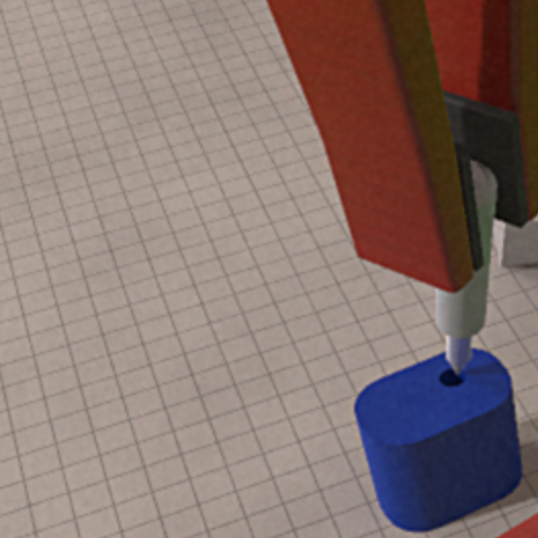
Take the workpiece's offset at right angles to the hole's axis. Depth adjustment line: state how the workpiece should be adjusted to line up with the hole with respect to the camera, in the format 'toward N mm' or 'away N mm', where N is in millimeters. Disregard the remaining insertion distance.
toward 1.0 mm
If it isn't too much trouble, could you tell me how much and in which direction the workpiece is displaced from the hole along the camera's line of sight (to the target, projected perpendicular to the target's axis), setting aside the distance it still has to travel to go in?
1.0 mm away from the camera
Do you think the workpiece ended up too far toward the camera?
No
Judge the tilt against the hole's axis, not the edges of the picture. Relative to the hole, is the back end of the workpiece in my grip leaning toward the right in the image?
Yes
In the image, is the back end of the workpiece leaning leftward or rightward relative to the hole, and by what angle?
Rightward, 6°
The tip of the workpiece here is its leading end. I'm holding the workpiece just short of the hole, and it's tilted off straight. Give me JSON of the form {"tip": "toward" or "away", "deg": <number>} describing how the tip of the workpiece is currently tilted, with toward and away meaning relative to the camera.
{"tip": "away", "deg": 20}
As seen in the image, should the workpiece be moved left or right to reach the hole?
Left
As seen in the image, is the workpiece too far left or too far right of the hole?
Too far right
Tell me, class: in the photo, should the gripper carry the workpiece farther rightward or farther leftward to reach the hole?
It should carry it farther leftward.
